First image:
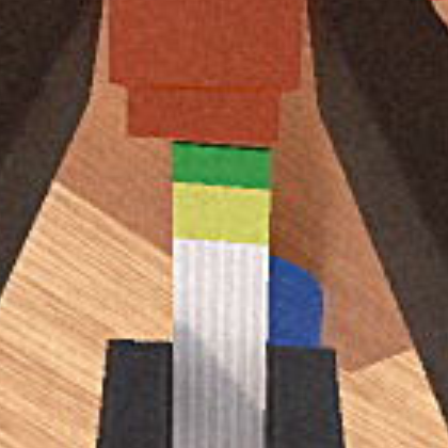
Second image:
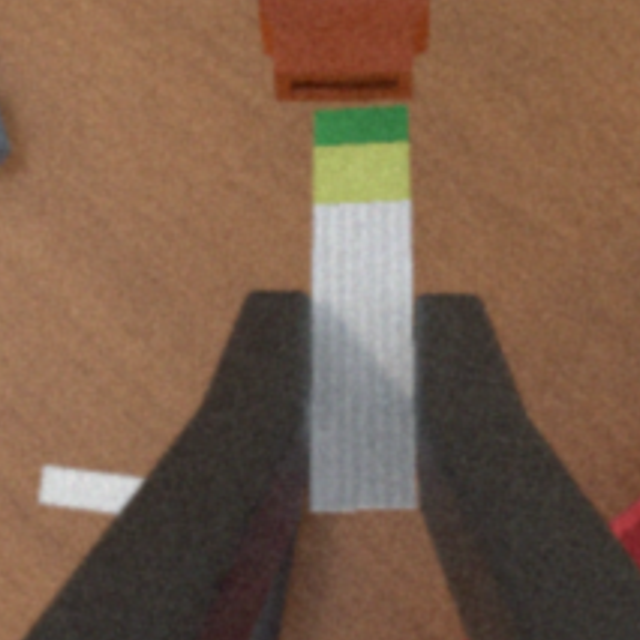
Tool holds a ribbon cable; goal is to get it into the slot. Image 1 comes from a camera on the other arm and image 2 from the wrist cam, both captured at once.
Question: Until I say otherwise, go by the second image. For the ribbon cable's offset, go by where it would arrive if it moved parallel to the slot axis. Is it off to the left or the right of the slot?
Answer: right
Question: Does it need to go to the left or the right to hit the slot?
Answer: left
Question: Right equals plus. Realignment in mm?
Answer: -2 mm
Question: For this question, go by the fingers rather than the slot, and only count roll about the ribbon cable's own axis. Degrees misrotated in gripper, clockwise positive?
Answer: -6°
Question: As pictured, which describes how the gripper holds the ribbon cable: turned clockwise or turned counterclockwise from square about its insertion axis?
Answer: It's held turned counterclockwise from square.
